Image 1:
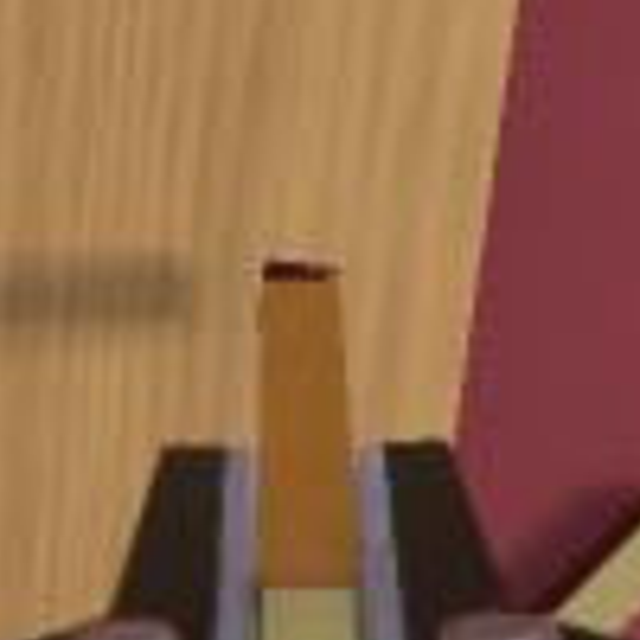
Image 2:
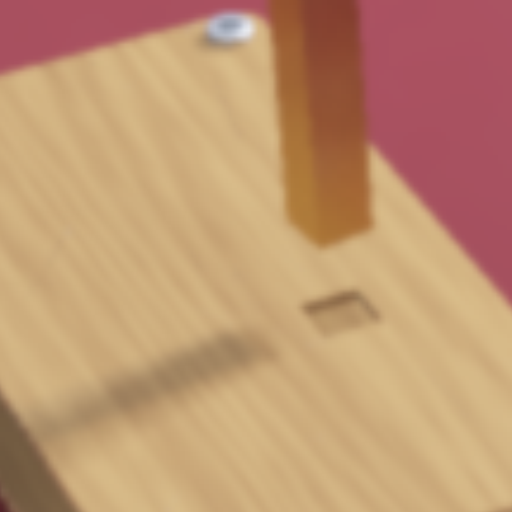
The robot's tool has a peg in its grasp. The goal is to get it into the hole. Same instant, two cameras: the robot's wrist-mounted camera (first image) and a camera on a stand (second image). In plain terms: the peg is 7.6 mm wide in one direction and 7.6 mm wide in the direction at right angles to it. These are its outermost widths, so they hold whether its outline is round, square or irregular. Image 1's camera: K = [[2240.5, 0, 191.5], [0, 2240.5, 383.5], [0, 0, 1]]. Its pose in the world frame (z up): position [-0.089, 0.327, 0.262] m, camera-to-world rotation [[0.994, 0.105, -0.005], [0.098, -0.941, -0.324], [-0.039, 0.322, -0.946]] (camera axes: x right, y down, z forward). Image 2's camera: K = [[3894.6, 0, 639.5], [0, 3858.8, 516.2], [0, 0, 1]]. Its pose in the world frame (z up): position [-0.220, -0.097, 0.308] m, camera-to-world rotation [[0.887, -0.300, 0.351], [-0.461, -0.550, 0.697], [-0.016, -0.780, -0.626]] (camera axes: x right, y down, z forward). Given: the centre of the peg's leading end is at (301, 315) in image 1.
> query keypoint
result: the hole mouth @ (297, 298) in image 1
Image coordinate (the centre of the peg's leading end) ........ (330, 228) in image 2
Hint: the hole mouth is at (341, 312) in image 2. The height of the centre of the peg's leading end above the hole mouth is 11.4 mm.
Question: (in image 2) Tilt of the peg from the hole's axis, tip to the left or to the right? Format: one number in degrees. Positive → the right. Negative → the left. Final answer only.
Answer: -0.2

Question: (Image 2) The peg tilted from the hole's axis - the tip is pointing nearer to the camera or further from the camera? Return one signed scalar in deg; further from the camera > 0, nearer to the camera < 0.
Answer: +0.5

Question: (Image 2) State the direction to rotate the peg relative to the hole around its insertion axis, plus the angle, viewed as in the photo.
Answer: clockwise, 7.9°

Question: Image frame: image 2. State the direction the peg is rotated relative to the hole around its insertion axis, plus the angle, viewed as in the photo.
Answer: counterclockwise, 7.9°

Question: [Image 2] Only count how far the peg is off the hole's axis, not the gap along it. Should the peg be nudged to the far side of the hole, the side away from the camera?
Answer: No
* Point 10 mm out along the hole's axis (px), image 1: (298, 326)
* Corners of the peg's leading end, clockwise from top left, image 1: (268, 285), (333, 283), (334, 345), (270, 346)
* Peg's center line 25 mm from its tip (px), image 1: (303, 399)
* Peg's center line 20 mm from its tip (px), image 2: (319, 87)
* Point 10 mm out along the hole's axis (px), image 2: (335, 245)
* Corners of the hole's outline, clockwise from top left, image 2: (298, 305), (357, 287), (383, 320), (324, 338)
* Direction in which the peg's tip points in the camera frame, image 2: [0.01, 0.77, 0.63]
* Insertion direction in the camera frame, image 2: [0.02, 0.78, 0.63]
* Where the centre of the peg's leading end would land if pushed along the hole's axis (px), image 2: (336, 305)
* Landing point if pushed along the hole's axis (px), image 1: (300, 283)
